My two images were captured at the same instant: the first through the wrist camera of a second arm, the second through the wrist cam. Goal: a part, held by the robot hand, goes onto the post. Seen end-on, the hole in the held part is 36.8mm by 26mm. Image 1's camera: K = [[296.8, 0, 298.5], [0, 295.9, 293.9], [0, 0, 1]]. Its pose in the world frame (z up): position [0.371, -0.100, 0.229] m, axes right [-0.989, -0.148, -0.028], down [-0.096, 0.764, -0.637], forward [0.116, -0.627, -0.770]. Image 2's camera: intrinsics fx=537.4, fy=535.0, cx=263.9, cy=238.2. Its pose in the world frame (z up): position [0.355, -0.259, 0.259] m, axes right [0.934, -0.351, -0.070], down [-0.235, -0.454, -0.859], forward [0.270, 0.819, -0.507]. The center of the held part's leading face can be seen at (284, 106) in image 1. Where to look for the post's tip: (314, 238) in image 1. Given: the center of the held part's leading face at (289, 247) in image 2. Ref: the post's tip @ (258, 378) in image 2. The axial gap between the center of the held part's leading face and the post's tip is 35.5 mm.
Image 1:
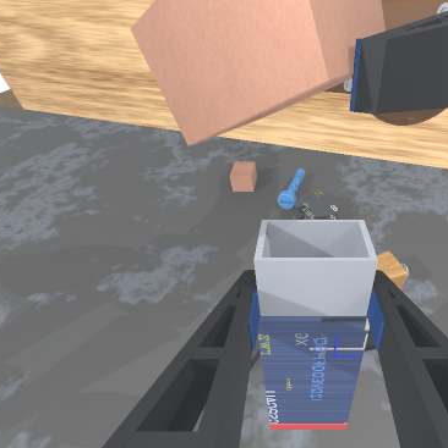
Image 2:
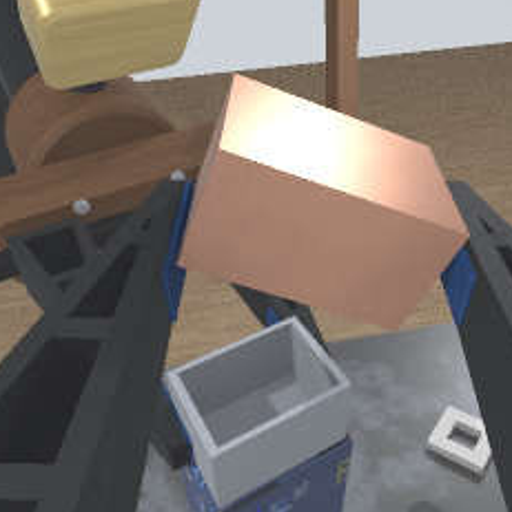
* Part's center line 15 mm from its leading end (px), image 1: (258, 26)

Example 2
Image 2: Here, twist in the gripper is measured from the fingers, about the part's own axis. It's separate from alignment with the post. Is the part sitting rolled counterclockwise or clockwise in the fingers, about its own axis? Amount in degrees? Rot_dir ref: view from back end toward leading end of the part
0°
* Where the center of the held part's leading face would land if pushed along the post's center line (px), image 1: (288, 238)

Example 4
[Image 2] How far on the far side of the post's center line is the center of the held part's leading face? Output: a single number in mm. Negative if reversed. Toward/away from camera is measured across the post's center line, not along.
4
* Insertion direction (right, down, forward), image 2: [0.02, 0.78, 0.63]
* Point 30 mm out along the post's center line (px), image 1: (318, 131)
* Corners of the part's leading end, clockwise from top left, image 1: (188, 146), (329, 82), (390, 61), (261, 118)
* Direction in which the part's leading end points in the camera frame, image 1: [0.34, 0.80, 0.49]
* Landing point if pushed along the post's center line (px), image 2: (287, 363)
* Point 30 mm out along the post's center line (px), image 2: (254, 283)
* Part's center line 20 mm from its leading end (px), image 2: (333, 163)

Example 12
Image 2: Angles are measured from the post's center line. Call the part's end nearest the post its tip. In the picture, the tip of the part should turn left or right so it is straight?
right

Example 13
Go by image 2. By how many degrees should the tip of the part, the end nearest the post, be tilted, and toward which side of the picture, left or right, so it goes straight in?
22° to the right

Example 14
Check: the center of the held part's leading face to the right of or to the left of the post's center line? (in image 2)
Right

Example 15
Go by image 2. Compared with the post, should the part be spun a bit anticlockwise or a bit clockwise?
anticlockwise

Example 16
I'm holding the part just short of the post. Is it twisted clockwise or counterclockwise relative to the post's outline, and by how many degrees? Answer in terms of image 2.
Clockwise, 32 degrees.

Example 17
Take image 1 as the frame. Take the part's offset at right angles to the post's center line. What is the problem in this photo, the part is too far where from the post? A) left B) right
A

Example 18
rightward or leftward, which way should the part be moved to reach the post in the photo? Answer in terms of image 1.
rightward

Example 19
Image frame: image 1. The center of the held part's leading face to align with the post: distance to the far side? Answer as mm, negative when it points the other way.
0
